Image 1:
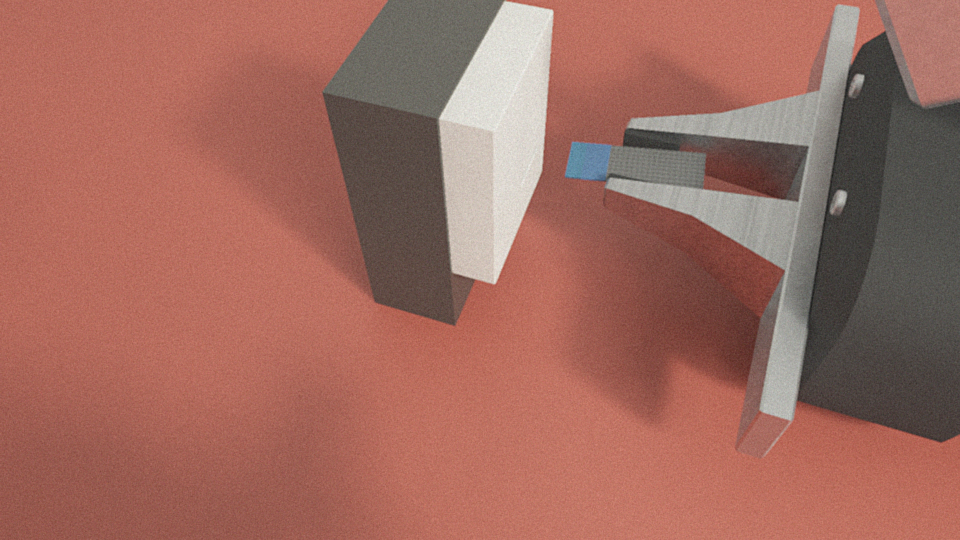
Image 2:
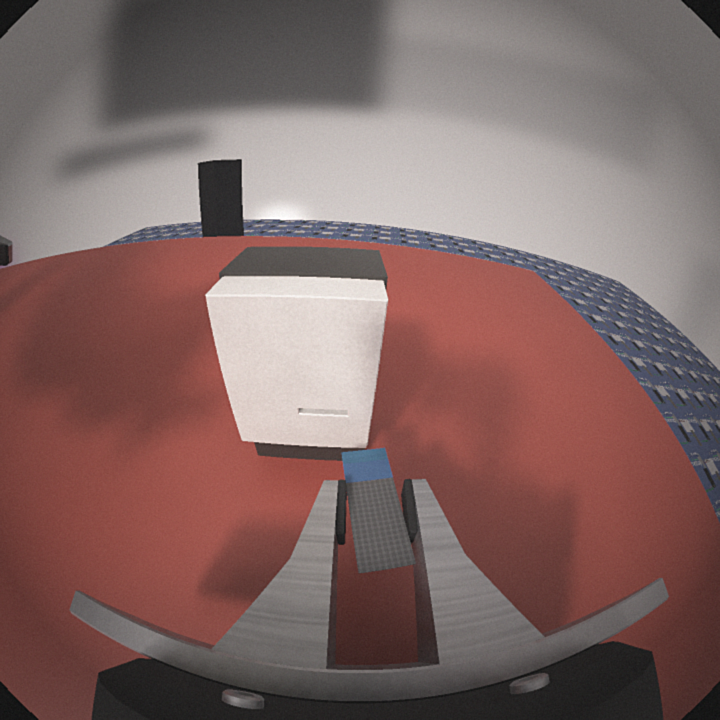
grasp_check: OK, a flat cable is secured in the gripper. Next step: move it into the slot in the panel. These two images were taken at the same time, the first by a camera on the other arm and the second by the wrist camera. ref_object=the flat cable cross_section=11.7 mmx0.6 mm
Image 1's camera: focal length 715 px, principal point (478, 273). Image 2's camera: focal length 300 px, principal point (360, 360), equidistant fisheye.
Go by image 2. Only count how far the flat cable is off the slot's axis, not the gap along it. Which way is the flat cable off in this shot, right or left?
It's off to the right.

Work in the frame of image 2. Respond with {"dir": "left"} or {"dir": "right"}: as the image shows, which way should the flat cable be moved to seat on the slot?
{"dir": "left"}

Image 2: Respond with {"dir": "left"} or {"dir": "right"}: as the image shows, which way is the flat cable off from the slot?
{"dir": "right"}

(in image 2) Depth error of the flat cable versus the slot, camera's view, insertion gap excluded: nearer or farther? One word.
farther

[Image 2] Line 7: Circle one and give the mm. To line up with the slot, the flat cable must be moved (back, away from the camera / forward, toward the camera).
Forward, toward the camera, 7 mm

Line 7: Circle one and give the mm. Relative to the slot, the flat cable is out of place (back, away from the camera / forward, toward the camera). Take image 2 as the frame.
Back, away from the camera, 7 mm

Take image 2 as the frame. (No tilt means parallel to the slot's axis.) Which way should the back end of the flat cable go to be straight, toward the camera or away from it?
Away from the camera, by 5°.

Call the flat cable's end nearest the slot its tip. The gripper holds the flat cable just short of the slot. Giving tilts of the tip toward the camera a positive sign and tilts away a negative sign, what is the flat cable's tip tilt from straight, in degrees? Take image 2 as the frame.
-5°

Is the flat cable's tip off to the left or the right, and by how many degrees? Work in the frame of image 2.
The left, 6°

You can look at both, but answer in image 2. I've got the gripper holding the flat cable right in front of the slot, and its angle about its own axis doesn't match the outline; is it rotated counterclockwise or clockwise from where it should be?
It's rotated 4° counterclockwise from where it should be.
